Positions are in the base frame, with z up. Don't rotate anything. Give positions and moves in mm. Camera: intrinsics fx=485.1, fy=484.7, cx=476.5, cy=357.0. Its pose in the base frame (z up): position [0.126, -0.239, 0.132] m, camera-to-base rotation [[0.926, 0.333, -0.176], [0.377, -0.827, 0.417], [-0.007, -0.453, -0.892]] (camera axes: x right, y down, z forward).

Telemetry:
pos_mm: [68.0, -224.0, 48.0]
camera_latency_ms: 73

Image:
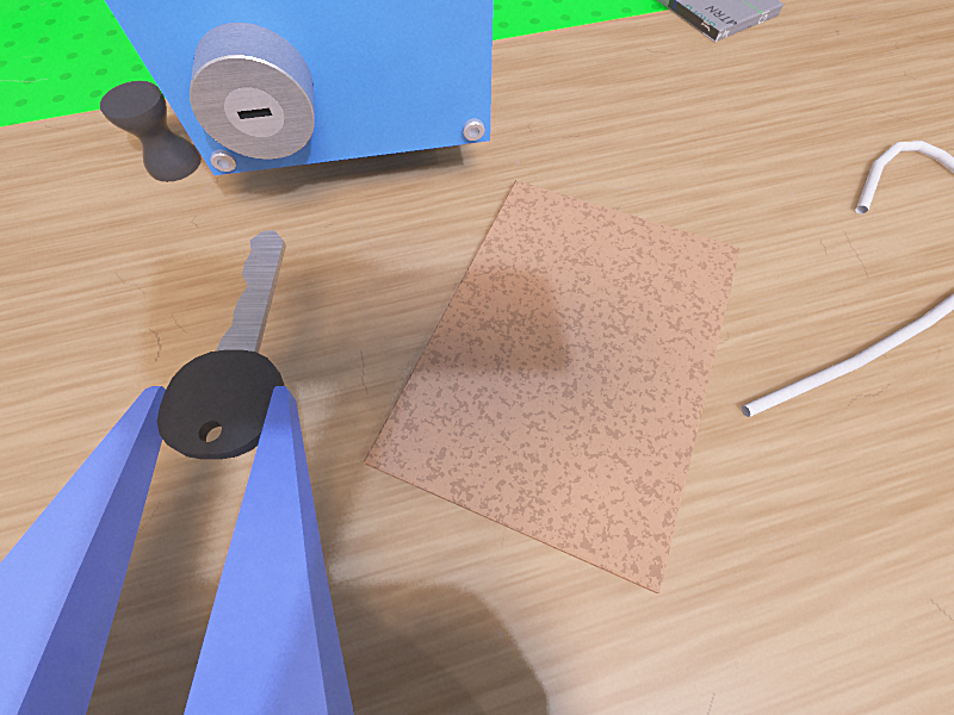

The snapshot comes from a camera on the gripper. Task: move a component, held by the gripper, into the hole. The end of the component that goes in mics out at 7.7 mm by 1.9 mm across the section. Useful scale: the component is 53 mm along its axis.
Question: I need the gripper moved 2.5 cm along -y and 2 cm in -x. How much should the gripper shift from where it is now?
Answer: [-20.0, -25.0, 0.0]
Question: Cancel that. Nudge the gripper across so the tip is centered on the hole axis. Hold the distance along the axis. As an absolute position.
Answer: [66.0, -225.2, 54.0]
